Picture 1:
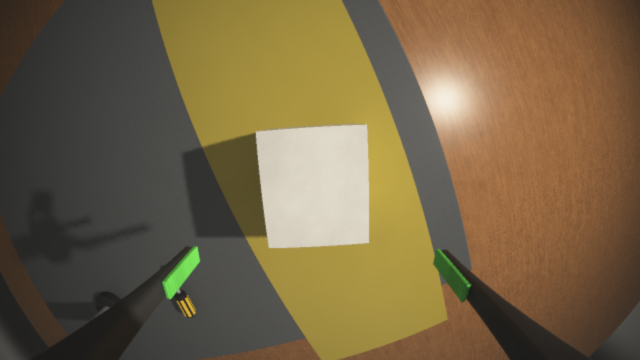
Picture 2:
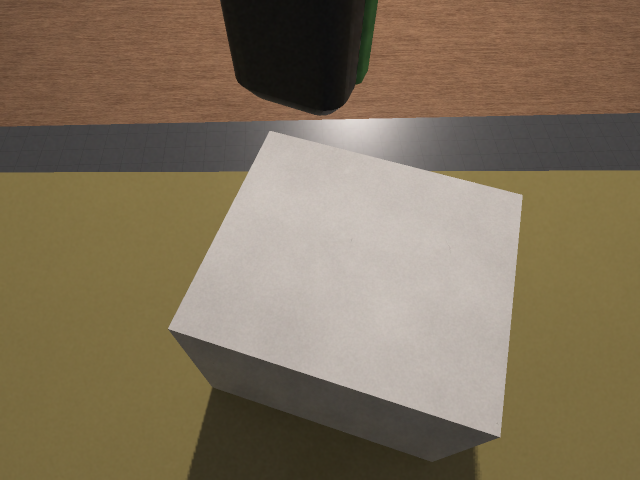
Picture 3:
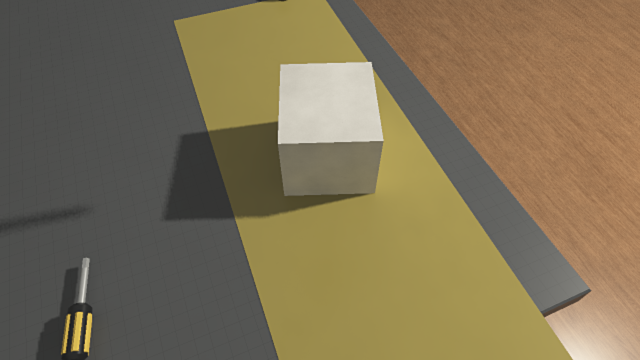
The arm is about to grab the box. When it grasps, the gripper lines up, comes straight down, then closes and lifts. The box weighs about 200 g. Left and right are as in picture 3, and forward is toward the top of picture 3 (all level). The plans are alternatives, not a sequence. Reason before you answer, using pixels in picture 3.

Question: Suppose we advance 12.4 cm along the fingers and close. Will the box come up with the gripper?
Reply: Open fingertips: [273, 103] and [387, 106]
Their height above the table: 7.5 cm
Way in: clear.
The fingers overlap it by 0.6 cm from their tips.
Width at the pads: 9.3 cm
Once gripped, the pads press on it head-on.
Weight: about 200 g
Center of mass: [327, 129], 0.1 cm horizontally from the middle of where it's gripped
The pads can hold that.
Answer: Yes

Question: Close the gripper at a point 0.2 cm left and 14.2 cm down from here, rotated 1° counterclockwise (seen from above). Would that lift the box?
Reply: Open fingertips: [272, 117] and [382, 118]
Their height above the table: 5.7 cm
Way in: clear.
The fingers overlap it by 2.4 cm from their tips.
Width at the pads: 9.3 cm
Once gripped, the pads press on it head-on.
Weight: about 200 g
Center of mass: [327, 129], 0.2 cm horizontally from the middle of where it's gripped
The pads can hold that.
Answer: Yes.

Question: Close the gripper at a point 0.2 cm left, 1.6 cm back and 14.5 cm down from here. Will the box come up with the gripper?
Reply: Open fingertips: [272, 130] and [383, 133]
Their height above the table: 5.3 cm
Way in: clear.
The fingers overlap it by 2.8 cm from their tips.
Width at the pads: 9.3 cm
Once gripped, the pads press on it head-on.
Weight: about 200 g
Center of mass: [327, 129], 1.6 cm horizontally from the middle of where it's gripped
The pads can hold that.
Answer: Yes
